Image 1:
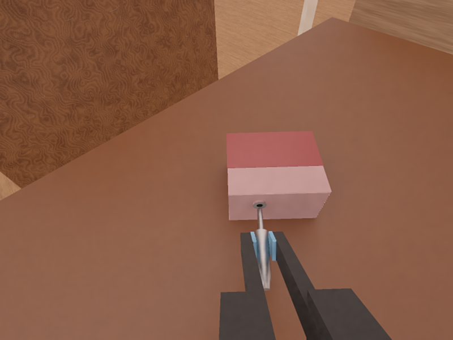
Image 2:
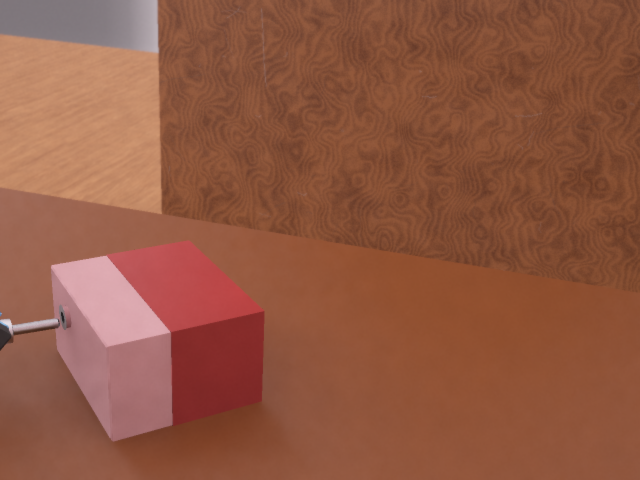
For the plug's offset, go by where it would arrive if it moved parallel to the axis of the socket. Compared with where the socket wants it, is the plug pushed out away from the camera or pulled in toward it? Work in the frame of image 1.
Pushed out
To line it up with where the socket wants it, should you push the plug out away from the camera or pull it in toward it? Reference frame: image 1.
Pull in
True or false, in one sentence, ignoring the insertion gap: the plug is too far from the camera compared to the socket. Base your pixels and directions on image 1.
True, it is too far from the camera.
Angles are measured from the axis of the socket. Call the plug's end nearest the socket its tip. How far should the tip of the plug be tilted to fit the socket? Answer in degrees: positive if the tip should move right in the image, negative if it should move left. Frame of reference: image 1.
-2°
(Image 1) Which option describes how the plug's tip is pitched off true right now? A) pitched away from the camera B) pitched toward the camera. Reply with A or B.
A
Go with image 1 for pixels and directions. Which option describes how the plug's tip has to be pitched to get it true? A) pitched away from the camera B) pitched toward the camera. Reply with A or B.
B
